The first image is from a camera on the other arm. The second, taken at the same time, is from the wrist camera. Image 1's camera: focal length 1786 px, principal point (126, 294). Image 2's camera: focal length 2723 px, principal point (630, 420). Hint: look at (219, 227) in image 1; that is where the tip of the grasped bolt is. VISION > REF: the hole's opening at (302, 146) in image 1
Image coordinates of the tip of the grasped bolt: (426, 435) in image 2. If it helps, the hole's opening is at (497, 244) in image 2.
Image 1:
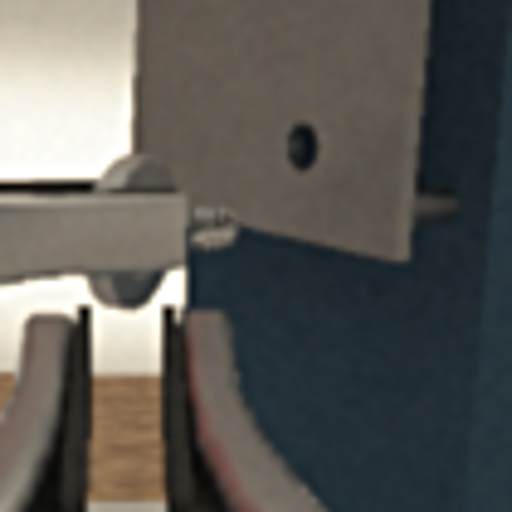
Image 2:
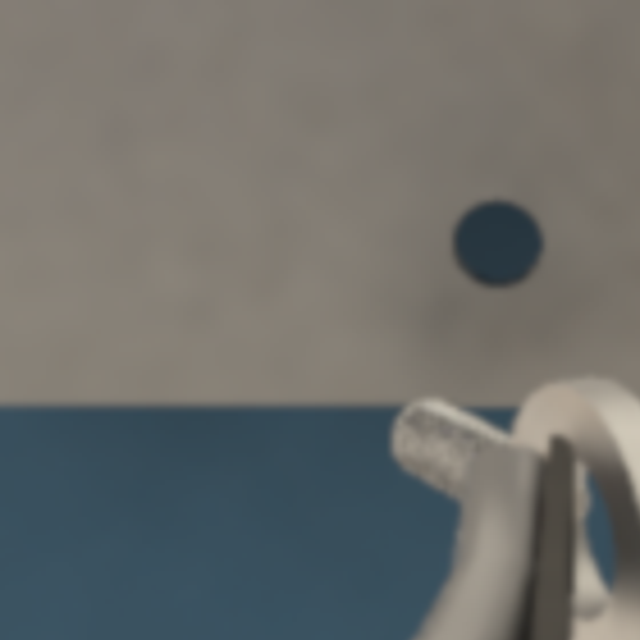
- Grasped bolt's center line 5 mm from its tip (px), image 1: (202, 228)
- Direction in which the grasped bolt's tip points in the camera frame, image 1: [0.45, -0.06, 0.89]
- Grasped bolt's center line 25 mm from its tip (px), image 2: (611, 540)
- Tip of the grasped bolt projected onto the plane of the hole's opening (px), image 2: (436, 391)
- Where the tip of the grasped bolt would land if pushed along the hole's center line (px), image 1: (274, 225)

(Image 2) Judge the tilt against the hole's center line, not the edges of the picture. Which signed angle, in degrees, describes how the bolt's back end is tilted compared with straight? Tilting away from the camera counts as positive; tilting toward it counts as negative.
-11°

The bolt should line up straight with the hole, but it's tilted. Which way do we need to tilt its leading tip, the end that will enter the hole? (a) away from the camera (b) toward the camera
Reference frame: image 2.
b

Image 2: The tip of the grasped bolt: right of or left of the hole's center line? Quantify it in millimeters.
Left, 1.9 mm

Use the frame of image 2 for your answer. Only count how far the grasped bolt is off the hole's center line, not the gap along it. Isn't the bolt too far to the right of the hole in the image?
No

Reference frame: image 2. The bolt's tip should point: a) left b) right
b

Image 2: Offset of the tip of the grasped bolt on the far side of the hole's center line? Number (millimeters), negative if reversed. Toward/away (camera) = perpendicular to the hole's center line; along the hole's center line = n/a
10.9

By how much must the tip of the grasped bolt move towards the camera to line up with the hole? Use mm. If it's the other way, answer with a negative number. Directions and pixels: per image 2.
10.9

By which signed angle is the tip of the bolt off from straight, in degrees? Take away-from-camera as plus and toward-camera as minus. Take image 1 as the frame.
+29°

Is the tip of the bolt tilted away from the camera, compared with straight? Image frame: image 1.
Yes
